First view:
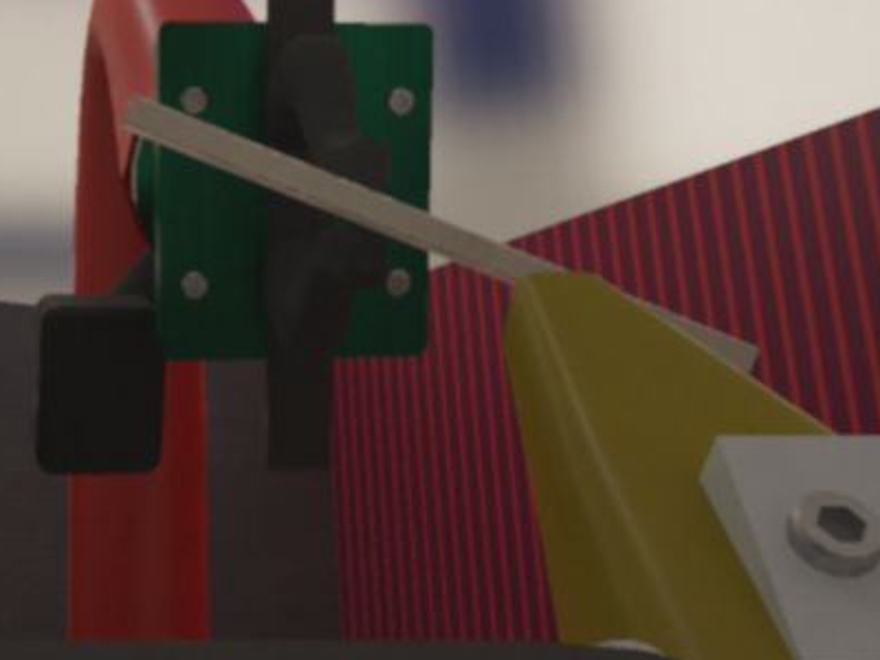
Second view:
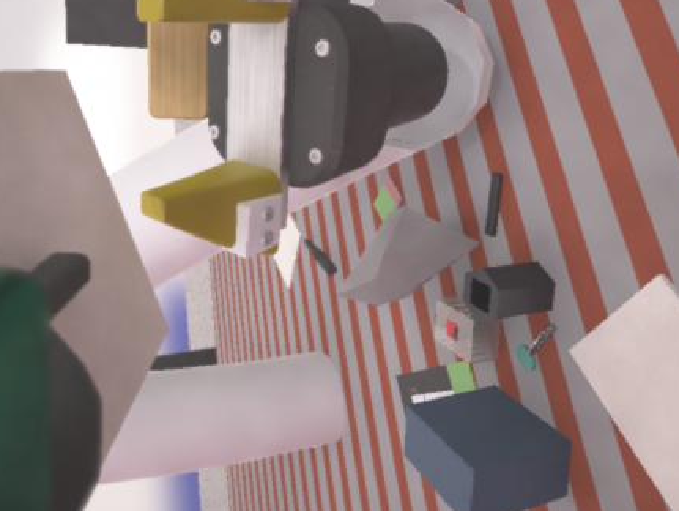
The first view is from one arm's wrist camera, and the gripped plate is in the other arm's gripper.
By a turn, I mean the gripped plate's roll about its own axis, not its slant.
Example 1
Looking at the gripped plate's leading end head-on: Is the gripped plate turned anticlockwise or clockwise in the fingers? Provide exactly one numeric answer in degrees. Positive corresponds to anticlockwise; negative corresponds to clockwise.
-22
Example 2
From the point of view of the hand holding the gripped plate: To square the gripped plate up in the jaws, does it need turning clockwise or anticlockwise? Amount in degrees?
Clockwise, 22°
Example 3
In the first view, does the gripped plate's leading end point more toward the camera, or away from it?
Toward
